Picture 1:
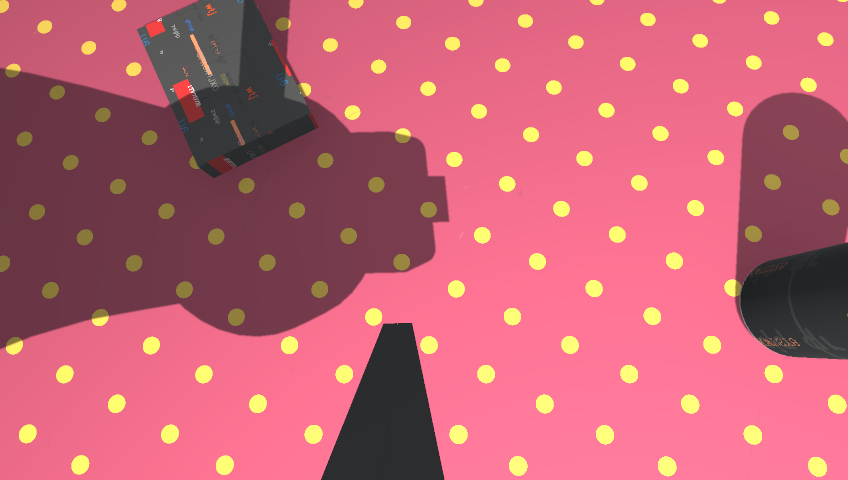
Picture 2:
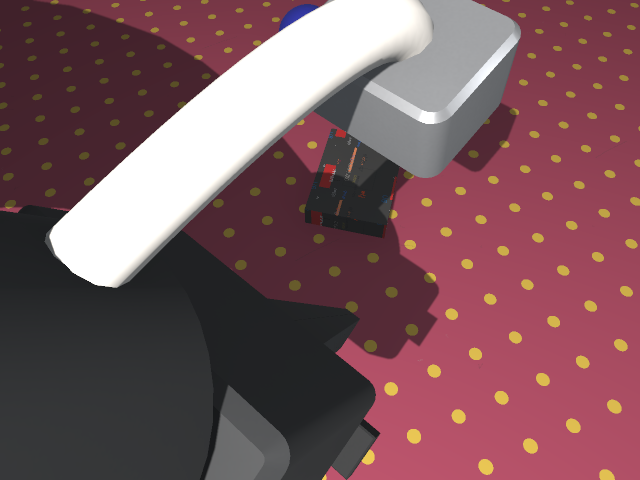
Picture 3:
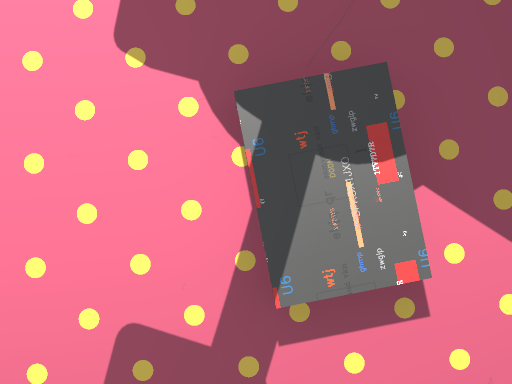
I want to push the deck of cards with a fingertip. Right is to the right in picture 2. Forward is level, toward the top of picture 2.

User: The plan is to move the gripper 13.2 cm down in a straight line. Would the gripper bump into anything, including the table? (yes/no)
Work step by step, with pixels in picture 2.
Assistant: Path of the gripper's tip: [344, 328] to [338, 402]
Height above the table: 12.1 cm to -1.1 cm
After 11.8 cm, a finger hits the table at [336, 407].
Answer: yes
